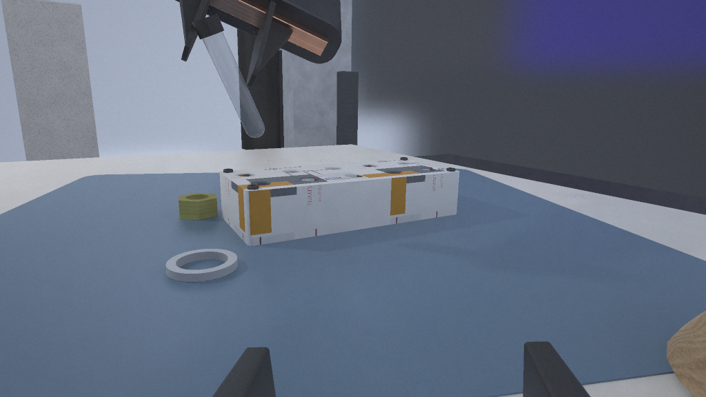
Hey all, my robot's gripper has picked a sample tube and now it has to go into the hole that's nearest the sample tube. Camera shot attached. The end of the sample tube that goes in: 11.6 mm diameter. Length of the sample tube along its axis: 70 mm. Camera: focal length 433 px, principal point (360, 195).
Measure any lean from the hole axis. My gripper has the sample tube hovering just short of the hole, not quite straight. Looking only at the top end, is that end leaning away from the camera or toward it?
Toward the camera.
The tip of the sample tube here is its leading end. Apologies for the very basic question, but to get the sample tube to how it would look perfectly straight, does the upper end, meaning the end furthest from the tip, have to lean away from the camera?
Yes
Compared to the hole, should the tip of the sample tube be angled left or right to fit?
Left.
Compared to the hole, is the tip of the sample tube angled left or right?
Right.
